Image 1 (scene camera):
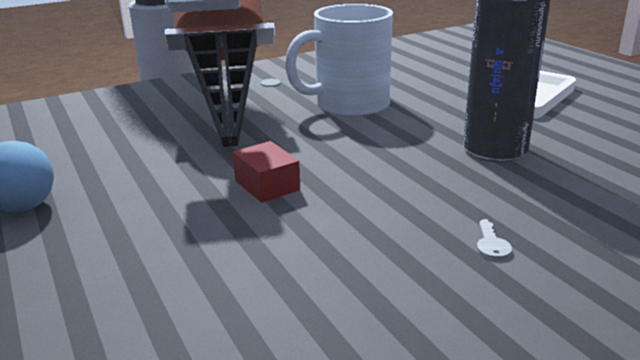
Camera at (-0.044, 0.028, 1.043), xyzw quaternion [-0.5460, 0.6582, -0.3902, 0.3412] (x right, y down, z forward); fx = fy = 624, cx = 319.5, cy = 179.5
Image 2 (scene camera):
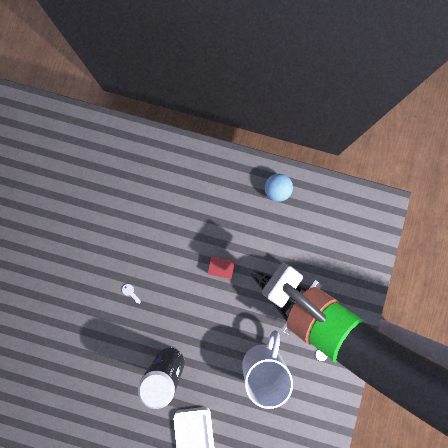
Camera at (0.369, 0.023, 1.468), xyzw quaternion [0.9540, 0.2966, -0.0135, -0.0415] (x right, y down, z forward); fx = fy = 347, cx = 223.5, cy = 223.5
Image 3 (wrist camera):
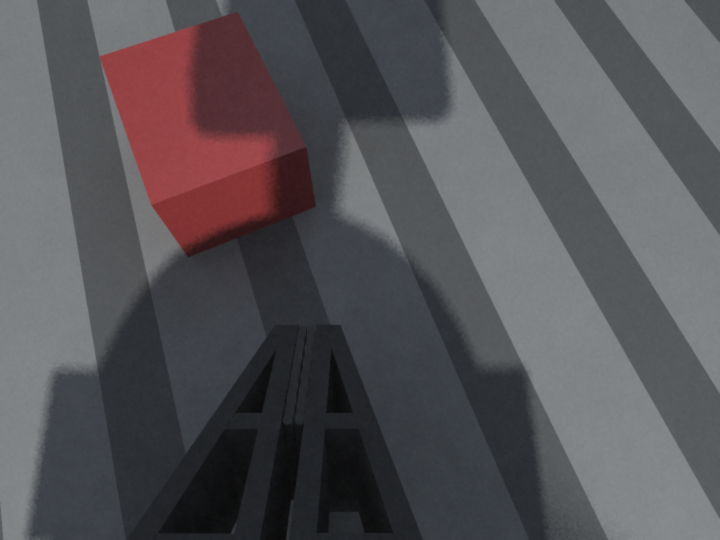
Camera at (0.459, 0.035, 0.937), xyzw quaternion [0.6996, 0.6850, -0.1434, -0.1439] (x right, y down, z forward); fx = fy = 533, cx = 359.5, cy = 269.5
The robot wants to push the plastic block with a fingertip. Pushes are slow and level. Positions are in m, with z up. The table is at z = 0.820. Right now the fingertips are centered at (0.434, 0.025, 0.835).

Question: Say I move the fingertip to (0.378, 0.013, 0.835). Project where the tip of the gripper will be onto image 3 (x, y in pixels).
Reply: (261, 128)

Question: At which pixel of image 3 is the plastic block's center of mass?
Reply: (212, 135)

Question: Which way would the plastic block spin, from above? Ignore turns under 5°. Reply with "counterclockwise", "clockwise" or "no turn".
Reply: counterclockwise

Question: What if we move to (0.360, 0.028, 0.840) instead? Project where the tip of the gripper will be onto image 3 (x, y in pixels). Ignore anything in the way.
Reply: (326, 54)

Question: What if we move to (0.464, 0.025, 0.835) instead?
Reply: (307, 535)
